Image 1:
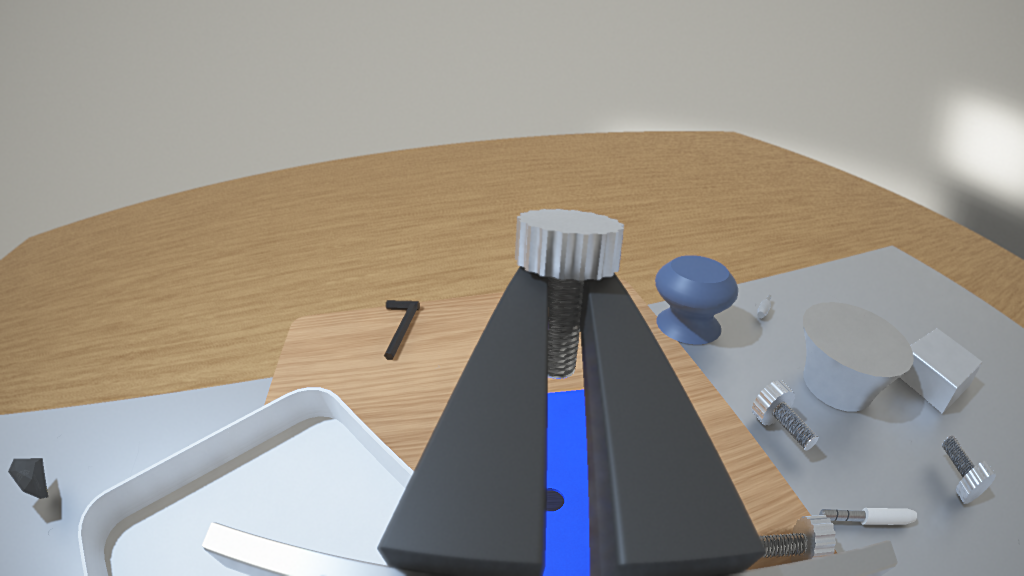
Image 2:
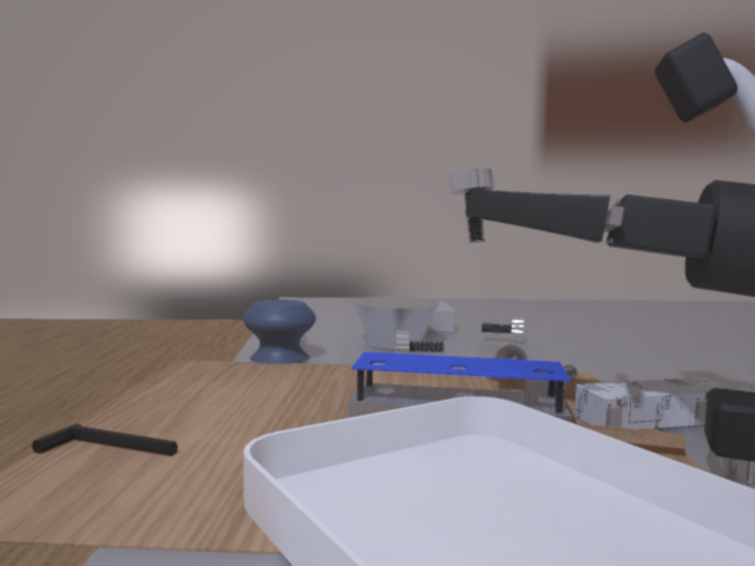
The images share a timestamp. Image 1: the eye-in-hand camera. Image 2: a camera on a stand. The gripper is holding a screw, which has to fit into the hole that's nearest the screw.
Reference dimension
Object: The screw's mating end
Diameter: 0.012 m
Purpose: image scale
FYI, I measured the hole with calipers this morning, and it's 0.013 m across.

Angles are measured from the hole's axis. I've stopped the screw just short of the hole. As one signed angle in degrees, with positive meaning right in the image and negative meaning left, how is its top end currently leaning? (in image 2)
-8°
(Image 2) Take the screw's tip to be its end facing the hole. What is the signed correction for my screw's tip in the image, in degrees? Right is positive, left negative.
-8°
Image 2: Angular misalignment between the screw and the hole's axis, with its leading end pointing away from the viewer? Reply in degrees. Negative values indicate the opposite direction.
-5
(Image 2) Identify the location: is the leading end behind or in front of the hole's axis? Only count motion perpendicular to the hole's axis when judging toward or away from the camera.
In front
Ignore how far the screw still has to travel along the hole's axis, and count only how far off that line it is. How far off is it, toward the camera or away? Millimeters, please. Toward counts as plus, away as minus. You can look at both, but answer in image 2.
+2 mm
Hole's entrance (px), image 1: (549, 499)
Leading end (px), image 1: (556, 369)
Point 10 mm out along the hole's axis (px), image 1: (550, 486)
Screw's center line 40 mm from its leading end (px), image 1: (569, 241)
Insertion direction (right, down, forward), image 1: [0.02, 0.87, 0.49]
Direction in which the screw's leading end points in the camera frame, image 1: [-0.05, 0.93, 0.37]
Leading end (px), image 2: (477, 242)
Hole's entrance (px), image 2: (459, 366)
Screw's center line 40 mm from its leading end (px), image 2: (471, 181)
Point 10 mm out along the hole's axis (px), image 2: (459, 352)
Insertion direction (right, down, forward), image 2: [-0.02, 0.99, 0.11]
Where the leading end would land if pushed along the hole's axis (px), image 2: (472, 368)
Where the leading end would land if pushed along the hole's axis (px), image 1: (548, 517)
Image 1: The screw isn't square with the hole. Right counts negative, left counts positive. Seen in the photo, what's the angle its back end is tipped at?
-3°
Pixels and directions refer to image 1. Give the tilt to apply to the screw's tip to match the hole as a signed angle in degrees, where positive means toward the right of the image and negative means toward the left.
+3°
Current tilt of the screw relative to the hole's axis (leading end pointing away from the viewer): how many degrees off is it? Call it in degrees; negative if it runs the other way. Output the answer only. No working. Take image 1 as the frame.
-8
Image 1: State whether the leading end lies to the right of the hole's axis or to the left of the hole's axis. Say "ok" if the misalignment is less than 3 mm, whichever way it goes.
ok
